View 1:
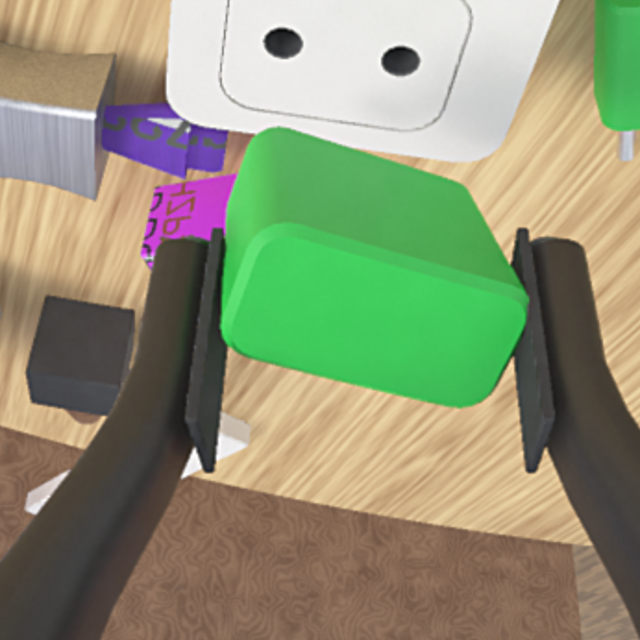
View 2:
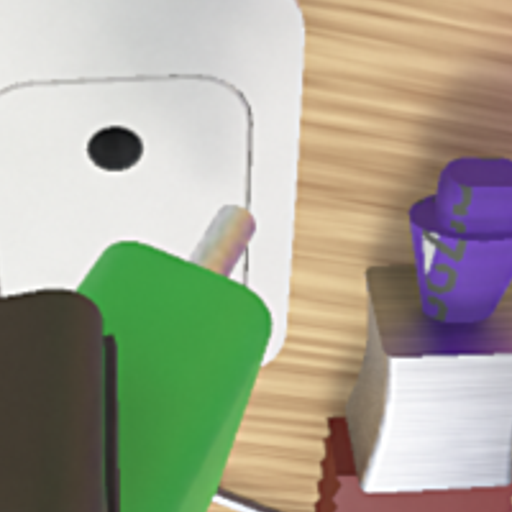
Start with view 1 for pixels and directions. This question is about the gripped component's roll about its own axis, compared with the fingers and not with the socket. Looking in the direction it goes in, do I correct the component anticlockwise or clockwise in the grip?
anticlockwise
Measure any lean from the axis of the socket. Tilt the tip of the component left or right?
Right
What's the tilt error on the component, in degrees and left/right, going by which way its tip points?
6° left
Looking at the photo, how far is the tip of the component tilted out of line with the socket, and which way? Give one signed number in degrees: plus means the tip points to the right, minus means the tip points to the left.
-6°
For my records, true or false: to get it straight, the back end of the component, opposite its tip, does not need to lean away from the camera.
False
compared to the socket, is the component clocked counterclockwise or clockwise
clockwise
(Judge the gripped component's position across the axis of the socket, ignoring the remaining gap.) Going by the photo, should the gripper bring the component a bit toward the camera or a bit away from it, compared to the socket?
A bit toward the camera, 10.6 mm.
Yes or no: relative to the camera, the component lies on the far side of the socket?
Yes
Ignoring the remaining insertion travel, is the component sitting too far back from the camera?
Yes.
